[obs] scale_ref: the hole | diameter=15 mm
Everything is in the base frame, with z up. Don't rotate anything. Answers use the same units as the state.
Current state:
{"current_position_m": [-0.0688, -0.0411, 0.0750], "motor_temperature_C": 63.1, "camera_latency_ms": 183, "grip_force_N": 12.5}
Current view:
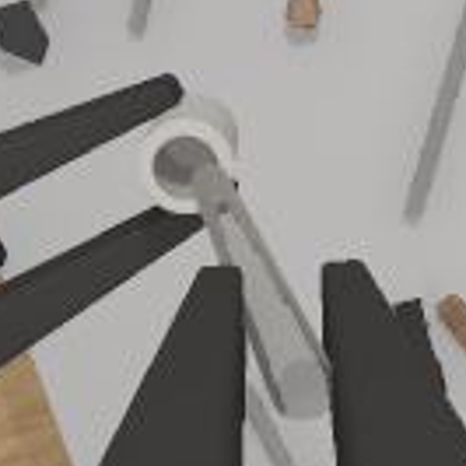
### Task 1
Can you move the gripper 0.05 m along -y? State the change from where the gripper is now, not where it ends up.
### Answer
[0.0000, -0.0500, 0.0000]

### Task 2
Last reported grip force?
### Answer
12.5 N
